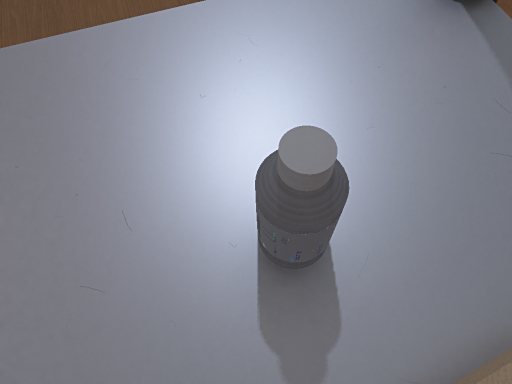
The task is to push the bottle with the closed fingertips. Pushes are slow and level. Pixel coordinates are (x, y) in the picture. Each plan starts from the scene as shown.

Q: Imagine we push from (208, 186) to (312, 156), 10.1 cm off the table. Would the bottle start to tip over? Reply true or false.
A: true

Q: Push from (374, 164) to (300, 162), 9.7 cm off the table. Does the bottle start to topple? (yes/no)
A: yes
